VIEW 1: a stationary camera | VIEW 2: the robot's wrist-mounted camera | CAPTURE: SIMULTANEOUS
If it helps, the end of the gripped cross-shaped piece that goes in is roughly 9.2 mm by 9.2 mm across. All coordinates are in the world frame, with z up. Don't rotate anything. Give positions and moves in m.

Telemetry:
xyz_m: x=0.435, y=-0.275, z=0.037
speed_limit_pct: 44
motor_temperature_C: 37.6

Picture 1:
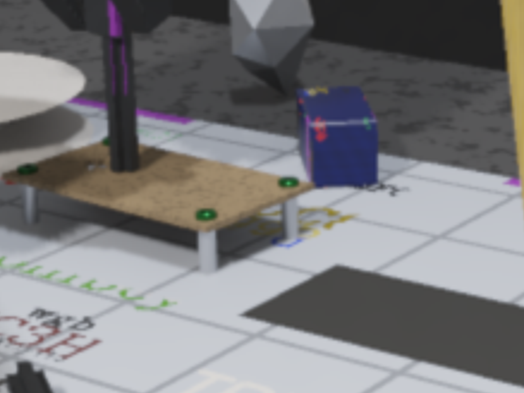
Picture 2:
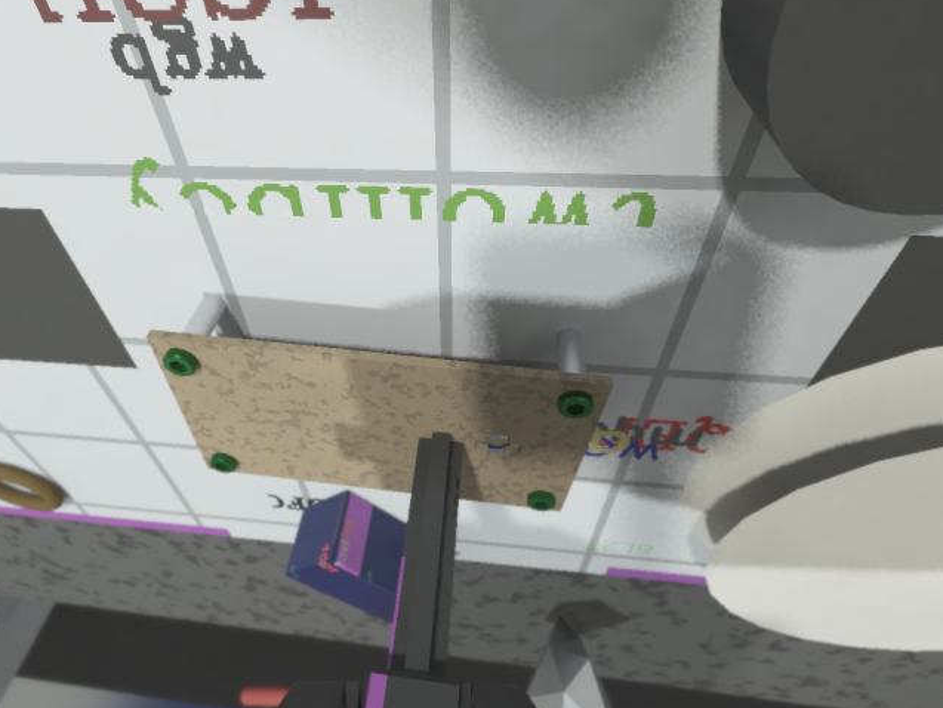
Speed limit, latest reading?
44%

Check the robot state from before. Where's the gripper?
x=0.435, y=-0.275, z=0.037

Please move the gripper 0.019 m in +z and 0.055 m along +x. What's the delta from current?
x=0.055, y=0.000, z=0.019

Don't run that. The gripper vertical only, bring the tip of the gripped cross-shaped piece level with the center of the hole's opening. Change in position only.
x=0.000, y=0.000, z=0.000
